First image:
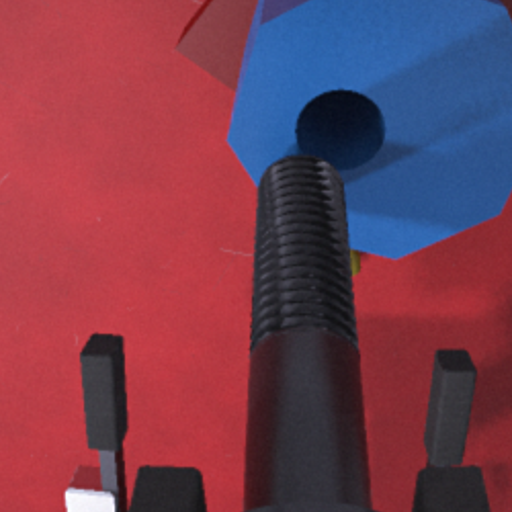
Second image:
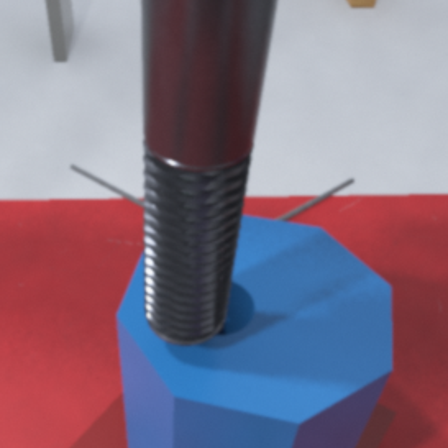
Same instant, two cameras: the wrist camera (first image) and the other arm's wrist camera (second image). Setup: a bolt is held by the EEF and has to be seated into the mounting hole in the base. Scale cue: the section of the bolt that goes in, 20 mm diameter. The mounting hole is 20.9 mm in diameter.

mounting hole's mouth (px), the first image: [340, 131]
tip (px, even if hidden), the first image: [300, 188]
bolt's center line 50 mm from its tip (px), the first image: [304, 353]
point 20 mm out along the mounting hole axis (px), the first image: [344, 173]
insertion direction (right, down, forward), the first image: [-0.01, -0.54, 0.84]
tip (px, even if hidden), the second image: [185, 314]
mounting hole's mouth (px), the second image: [215, 305]
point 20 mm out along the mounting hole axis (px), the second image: [221, 250]
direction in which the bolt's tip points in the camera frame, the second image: [-0.03, 0.62, 0.78]
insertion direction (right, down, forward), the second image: [-0.01, 0.69, 0.72]
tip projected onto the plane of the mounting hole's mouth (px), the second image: [184, 336]
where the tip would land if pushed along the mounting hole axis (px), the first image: [300, 169]

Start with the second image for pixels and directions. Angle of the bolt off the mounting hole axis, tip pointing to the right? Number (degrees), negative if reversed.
-1

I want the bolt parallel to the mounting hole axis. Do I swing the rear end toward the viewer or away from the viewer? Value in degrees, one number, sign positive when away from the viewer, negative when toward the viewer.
5

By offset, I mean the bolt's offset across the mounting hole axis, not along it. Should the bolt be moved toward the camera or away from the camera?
away from the camera

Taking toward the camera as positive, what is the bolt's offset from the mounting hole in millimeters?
11 mm
